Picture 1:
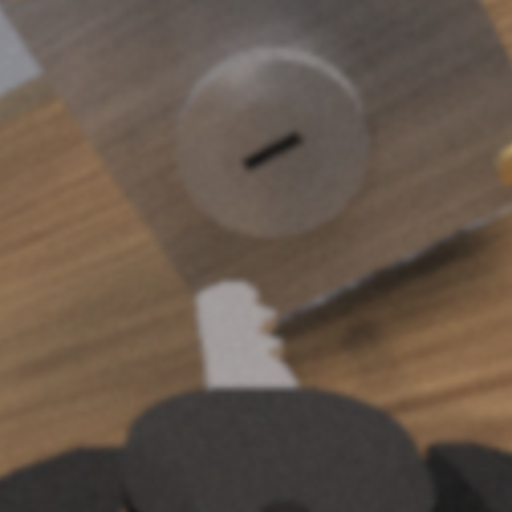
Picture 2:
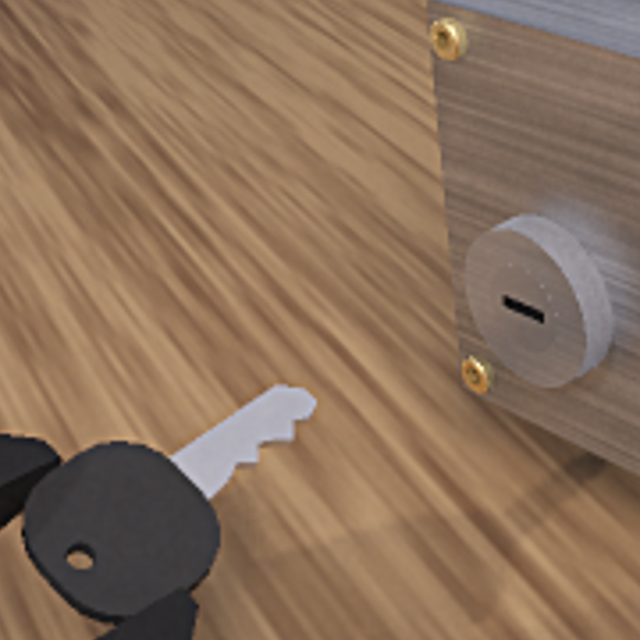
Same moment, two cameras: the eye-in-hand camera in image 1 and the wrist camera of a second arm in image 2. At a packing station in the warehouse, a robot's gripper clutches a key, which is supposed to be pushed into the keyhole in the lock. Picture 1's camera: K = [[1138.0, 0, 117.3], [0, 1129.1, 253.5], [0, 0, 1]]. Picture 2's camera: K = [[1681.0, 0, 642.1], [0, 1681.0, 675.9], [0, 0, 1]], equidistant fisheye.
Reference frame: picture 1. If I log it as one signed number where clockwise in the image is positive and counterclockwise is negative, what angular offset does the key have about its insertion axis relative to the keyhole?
32°
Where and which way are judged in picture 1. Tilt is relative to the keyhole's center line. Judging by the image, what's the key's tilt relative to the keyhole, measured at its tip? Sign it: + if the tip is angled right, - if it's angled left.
-6°
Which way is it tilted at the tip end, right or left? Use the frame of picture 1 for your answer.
left
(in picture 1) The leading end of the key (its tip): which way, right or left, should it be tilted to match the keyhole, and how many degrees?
Right, 6°
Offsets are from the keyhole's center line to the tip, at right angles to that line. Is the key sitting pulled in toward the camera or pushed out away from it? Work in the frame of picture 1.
Pushed out away from the camera, 3 mm.
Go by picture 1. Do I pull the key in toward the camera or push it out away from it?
Pull it in toward the camera, 3 mm.
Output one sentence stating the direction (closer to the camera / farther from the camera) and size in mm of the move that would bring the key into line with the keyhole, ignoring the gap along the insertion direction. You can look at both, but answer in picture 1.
Move it 3 mm closer to the camera.
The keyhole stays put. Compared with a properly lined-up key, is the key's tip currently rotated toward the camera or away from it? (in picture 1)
The tip is rotated 2° away from the camera.
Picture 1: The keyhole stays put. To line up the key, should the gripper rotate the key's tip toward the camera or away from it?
Rotate the tip 2° toward the camera.
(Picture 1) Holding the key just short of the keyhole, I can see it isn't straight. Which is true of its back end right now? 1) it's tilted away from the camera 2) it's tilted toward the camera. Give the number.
2
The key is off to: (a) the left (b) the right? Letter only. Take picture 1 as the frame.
a
